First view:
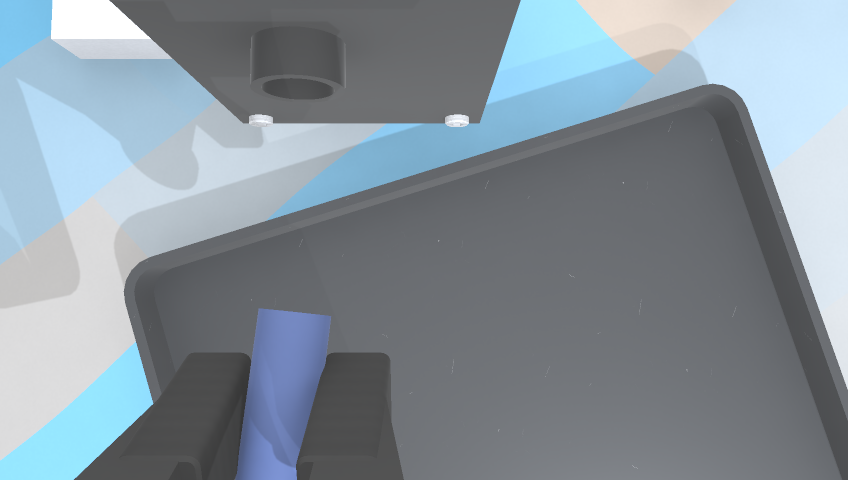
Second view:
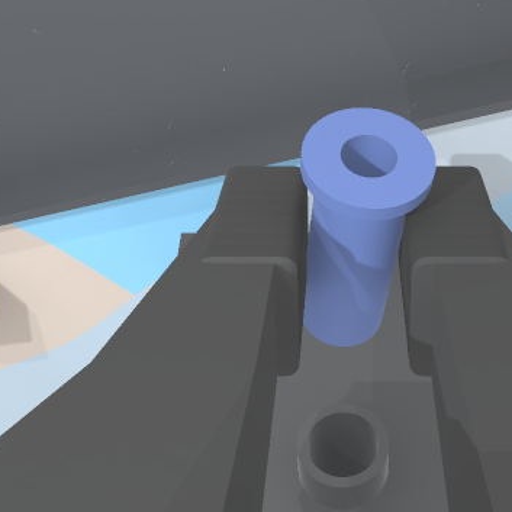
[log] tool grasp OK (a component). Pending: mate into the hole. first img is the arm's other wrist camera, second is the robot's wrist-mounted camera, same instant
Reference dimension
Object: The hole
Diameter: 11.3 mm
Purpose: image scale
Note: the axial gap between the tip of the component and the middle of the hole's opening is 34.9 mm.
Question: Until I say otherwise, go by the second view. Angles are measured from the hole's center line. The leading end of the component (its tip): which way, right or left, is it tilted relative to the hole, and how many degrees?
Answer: Left, 6°

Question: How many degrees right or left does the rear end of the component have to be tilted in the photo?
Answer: 6° left.

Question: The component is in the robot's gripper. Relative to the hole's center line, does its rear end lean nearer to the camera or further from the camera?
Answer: Nearer

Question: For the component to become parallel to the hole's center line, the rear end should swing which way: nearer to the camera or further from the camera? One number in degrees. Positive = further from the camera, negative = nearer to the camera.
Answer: 4
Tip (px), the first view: (295, 312)
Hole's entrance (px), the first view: (298, 89)
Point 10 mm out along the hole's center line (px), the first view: (297, 152)
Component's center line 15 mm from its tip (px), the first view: (282, 411)
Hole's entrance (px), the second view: (342, 443)
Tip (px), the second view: (341, 310)
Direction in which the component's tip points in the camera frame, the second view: [-0.10, 0.66, 0.74]
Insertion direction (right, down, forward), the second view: [0.00, 0.71, 0.70]
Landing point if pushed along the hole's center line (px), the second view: (342, 443)
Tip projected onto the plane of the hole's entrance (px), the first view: (298, 89)
